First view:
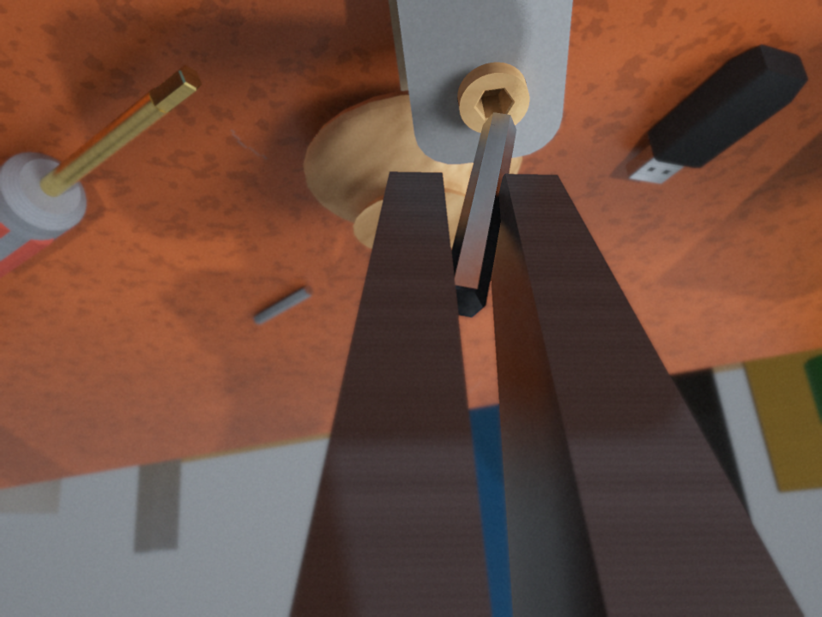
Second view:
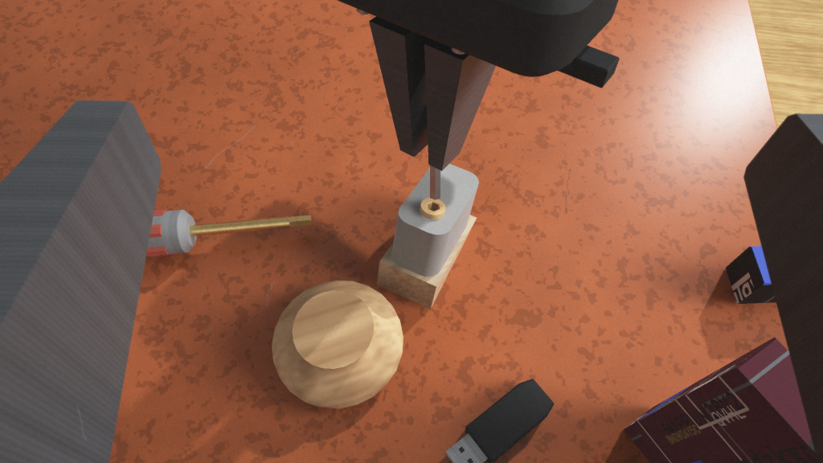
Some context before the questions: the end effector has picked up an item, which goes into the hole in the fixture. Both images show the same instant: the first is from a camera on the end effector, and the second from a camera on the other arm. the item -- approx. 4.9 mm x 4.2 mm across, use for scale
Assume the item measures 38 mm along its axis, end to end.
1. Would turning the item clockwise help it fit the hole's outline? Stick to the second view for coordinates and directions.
No.

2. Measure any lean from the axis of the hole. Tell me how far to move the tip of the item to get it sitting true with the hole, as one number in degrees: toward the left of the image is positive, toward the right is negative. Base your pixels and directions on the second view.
11°

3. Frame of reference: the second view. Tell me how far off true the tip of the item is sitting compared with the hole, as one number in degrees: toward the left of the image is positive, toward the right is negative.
-11°

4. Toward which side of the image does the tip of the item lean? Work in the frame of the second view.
Right

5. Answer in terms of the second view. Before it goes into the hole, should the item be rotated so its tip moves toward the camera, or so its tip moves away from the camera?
It should be rotated so its tip moves away from the camera.
